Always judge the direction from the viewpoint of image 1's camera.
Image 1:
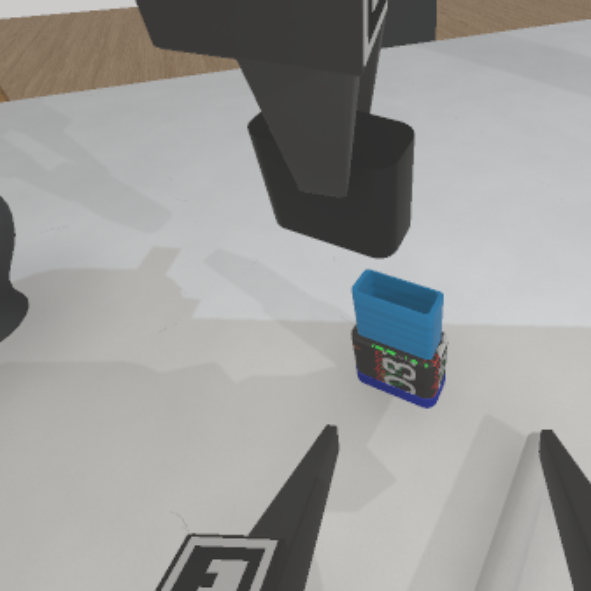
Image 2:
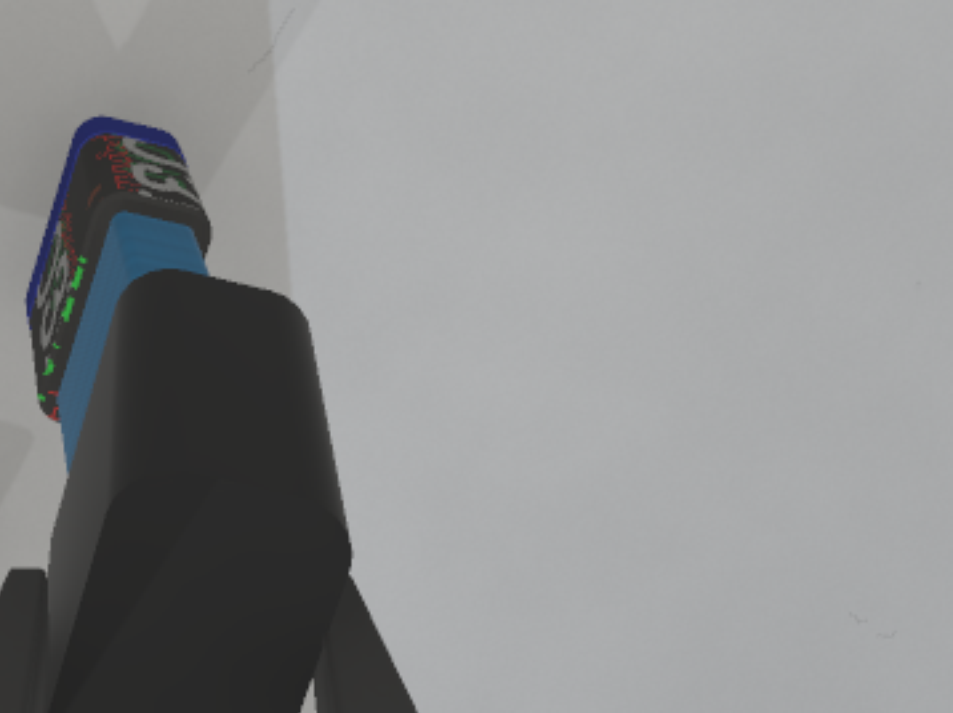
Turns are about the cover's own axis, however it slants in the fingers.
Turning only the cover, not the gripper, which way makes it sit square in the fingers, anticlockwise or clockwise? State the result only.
Anticlockwise
